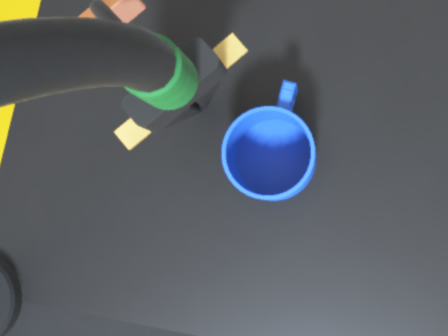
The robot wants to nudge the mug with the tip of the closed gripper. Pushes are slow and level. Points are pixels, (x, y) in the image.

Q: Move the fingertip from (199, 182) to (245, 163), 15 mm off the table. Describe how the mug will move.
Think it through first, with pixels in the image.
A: In the image, it goes mostly right.
The center of mass is at (273, 150).
The push's line passes through the center of mass.
Pushing right, through the center of mass, slides it with almost no turn.
Answer: It slides along with almost no turn.
